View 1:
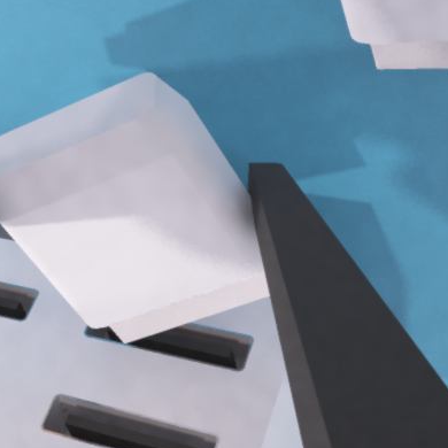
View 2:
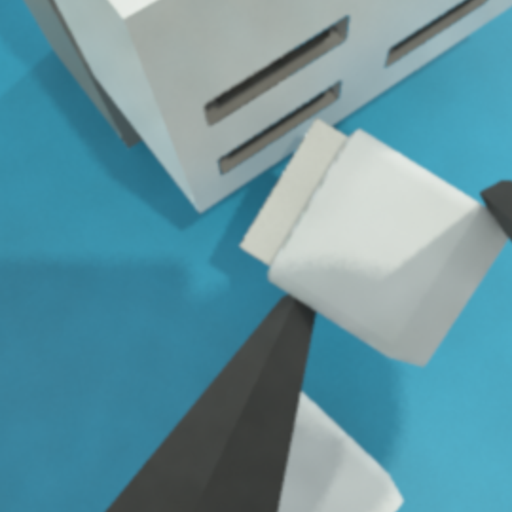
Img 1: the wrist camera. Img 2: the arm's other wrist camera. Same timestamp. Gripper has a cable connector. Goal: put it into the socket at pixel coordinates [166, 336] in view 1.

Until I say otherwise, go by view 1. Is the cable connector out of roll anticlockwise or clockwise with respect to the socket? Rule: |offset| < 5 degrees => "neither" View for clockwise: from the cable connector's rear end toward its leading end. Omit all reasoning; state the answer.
Anticlockwise
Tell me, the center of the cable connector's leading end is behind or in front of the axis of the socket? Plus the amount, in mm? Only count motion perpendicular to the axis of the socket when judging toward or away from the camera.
2 mm in front
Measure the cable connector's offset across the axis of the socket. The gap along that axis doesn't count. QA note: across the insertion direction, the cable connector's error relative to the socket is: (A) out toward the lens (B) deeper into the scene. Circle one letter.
A
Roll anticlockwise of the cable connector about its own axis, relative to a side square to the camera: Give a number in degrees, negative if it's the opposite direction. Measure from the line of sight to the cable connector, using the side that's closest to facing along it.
-27
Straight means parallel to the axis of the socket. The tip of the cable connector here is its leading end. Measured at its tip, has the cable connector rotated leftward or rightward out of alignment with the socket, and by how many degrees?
Rightward, 16°
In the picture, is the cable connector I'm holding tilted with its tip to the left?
No
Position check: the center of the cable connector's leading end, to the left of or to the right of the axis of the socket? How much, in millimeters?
6 mm right
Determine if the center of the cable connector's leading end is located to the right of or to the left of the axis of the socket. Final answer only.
Right
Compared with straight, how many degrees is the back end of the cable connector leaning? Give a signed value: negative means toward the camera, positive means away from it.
+12°
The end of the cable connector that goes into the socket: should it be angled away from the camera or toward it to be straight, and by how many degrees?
Away from the camera, 12°
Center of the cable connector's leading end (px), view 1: (199,306)
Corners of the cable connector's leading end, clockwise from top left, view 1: (126,317), (278,265), (280,293), (124,345)
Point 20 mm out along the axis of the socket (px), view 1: (142,261)
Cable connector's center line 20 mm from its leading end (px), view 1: (135,220)
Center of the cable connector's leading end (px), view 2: (280,184)
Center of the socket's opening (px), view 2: (281,127)
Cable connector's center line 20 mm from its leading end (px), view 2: (373,243)
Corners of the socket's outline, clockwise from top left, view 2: (218,159), (340,80), (338,98), (222,174)
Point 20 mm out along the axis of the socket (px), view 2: (349,210)
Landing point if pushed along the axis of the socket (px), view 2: (253,150)
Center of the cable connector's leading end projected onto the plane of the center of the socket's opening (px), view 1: (208,335)
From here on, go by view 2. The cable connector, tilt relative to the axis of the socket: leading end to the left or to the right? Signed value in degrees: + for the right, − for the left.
-19
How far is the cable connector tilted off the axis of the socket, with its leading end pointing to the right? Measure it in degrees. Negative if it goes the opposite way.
-19
